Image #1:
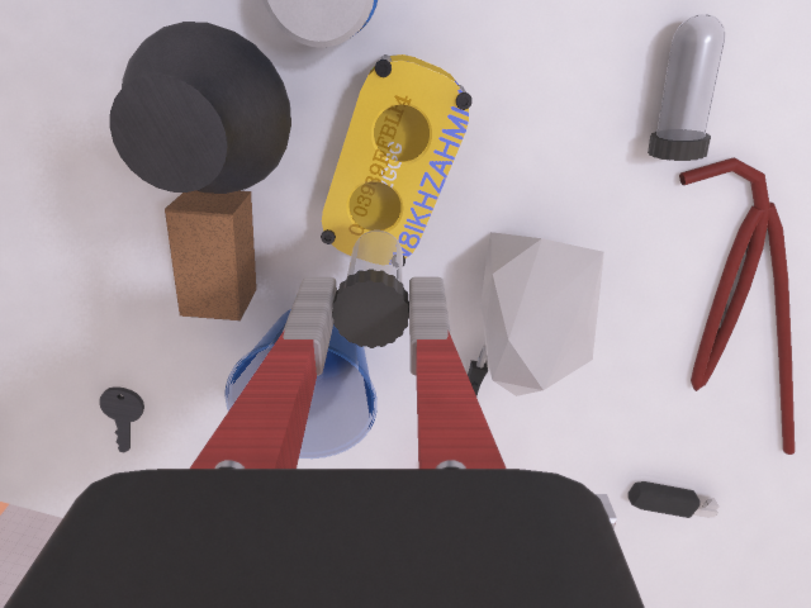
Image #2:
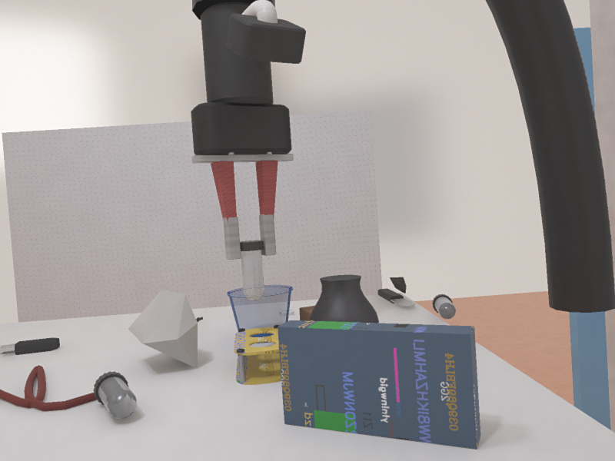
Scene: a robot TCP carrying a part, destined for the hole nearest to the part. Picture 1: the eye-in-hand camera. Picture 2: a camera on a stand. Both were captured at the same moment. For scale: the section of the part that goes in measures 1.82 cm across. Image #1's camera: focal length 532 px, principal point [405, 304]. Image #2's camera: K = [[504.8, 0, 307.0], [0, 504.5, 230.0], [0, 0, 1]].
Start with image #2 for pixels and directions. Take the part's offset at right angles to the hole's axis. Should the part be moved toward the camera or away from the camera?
toward the camera

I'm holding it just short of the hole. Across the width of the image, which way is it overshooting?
To the left.

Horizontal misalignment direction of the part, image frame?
left
